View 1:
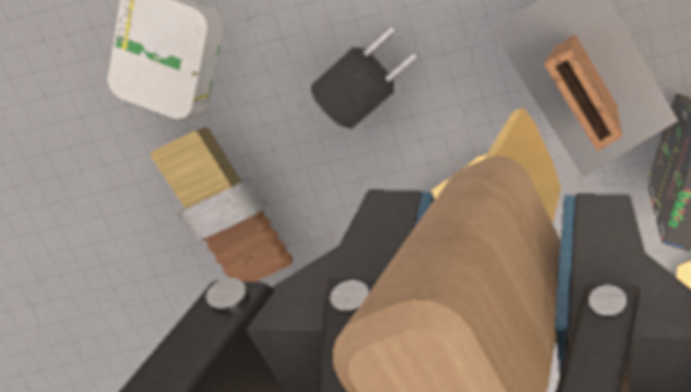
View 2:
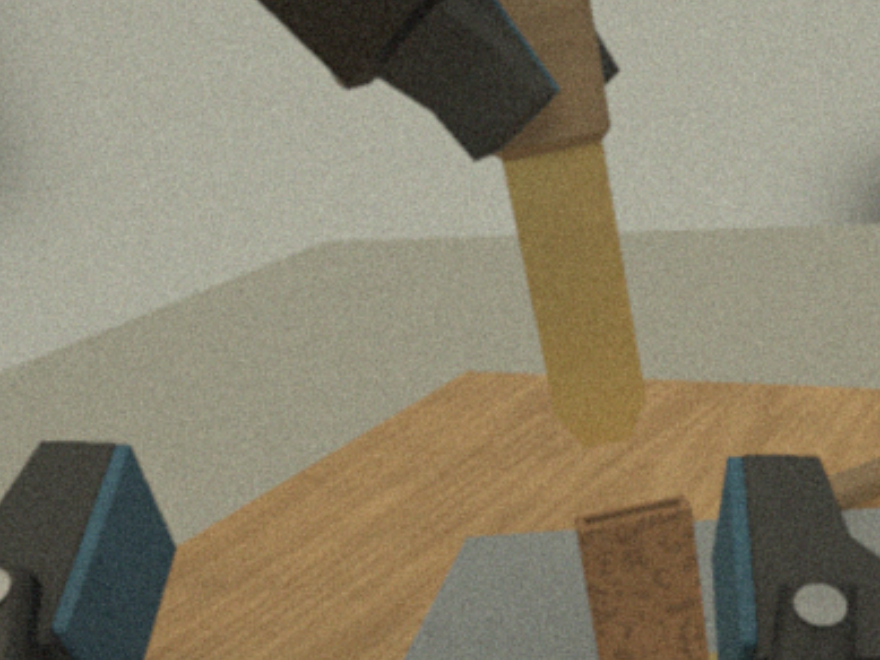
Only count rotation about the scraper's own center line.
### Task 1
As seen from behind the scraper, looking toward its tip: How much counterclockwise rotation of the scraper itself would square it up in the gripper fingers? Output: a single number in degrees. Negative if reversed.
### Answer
-25

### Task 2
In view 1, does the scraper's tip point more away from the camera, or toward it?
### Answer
Away
